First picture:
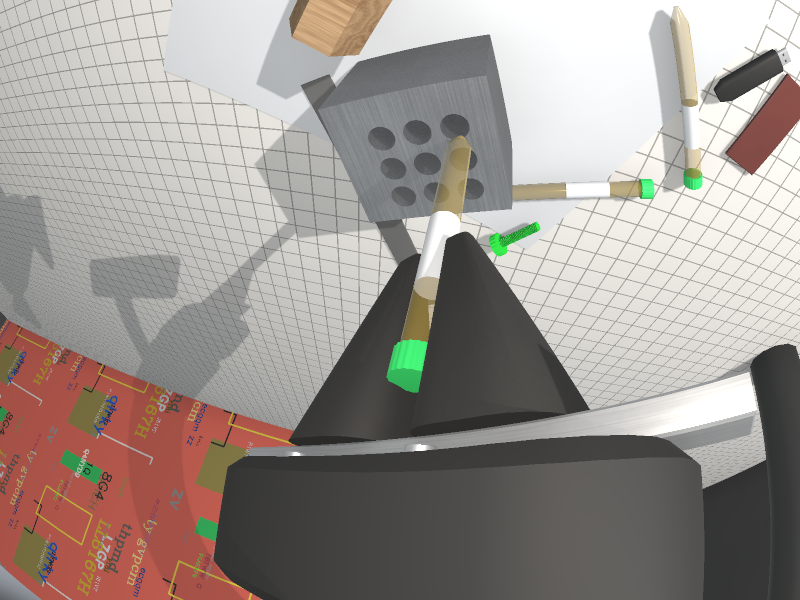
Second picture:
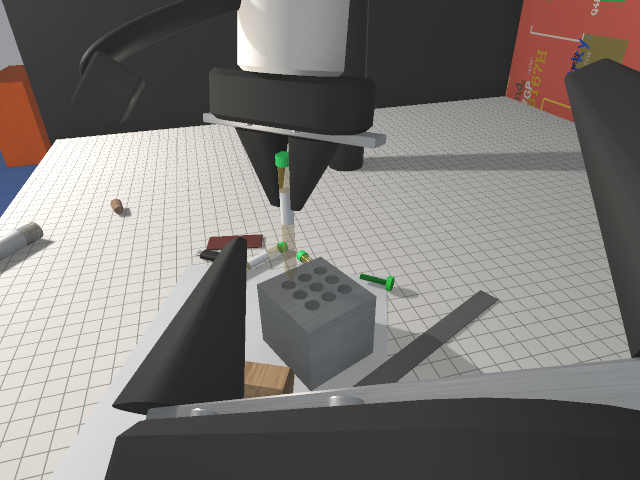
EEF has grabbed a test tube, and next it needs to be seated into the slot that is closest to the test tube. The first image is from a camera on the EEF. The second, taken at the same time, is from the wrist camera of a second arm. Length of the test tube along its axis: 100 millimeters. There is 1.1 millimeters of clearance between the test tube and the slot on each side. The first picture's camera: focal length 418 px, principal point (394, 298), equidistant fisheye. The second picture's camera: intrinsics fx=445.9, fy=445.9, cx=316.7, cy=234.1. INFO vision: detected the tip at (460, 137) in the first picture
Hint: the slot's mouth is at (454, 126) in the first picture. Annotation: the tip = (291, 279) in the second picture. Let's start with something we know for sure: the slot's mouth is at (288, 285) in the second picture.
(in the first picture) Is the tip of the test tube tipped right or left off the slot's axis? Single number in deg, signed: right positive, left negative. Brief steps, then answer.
Tip at (460, 137)
50 mm back along its center line: (444, 224)
If it were straight, that would be at (444, 224)
The difference has a component of 0.0 px right
At about 3.5 px/mm, that's 0.0 / 3.5 = 0.0 mm
Its back end leans asin(0.0 / 50) = 0° that way
So: 0
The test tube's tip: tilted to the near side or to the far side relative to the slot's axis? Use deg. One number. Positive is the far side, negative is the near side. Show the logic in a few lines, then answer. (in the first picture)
If it were straight, the test tube would be seen about 30° from end-on
It's seen about 30° from end-on
Its back end leans 30 - 30 = 0°
So: 0
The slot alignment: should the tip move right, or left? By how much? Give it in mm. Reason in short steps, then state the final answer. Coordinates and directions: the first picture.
Tip at (460, 137), slot at (454, 126)
Gap along the axis ≈ 2.8 mm
Pushed straight in, it lands at (461, 134)
Its miss has a component of 8.1 px right
Scale that way ≈ 2.65 px/mm
Offset = 8.1 / 2.65 = 3.1 mm
So: Left, 3.1 mm
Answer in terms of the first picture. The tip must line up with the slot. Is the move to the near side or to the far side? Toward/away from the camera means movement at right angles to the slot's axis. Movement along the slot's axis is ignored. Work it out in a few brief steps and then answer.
The first picture: tip at (460, 137), slot at (454, 126)
The second picture: tip at (291, 279), slot at (288, 285)
Let g be the gap along the axis, d the offset away from the first picture's camera, and s the offset to the right in the first picture
s ≈ 3.1 mm
In the first picture it looks 3.6 mm out along the axis: 0.48 g + 0.88 d - 0.02 s = 3.6
In the second picture it looks 4.3 mm out along the axis: 0.8 g + 0.09 d + 0.6 s = 4.3
Solving: g = 2.8 mm, d = 2.7 mm
So: Near side
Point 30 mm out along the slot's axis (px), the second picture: (286, 251)
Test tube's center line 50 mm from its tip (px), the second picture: (287, 221)
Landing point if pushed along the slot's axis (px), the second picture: (291, 282)
